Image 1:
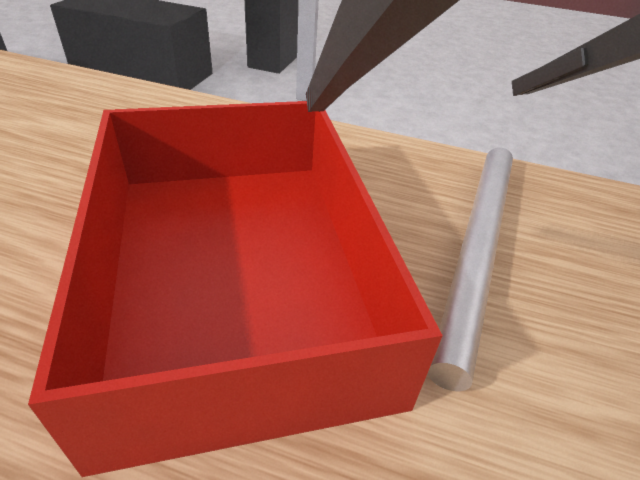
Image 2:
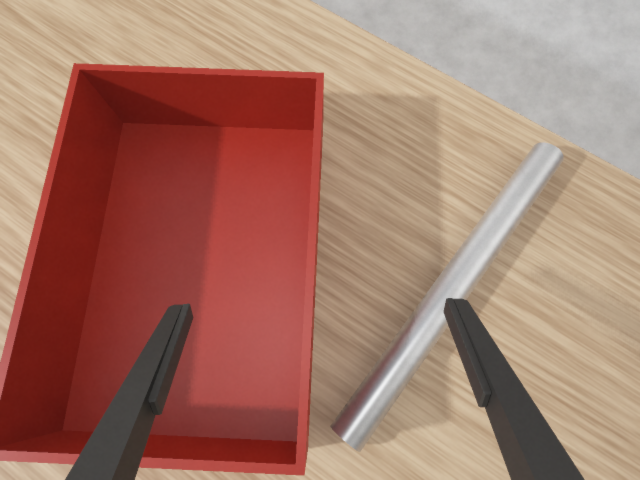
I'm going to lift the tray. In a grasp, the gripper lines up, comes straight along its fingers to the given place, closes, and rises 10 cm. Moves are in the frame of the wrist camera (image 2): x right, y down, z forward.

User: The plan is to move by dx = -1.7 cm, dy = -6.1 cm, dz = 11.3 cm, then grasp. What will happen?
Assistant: It's held firmly, and lifts cleanly.
